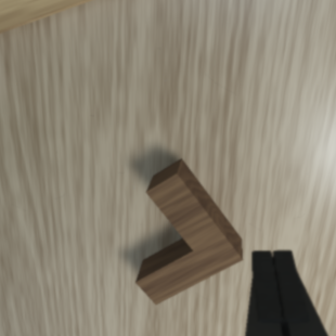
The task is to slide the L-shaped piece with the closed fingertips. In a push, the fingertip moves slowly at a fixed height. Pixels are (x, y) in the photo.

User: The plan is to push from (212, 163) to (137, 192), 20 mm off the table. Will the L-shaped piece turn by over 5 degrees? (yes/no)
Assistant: yes
